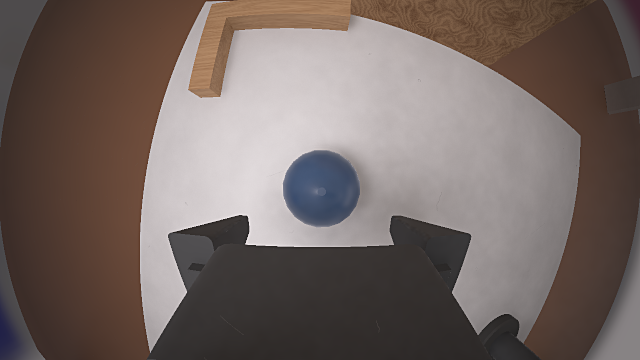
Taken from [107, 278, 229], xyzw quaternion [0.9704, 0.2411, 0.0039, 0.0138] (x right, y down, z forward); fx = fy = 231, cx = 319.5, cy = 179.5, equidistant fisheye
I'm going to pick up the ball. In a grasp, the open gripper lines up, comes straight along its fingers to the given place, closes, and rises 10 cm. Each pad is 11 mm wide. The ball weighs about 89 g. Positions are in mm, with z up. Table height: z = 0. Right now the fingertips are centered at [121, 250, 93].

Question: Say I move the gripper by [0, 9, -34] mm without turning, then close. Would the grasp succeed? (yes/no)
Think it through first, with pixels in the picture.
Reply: Open fingertips: [267, 203] and [382, 204]
Their height above the table: 59 mm
Way in: clear.
The fingers overlap it by 5 mm from their tips.
They meet a corner or a slope.
That's too steep for friction to hold.
Answer: no
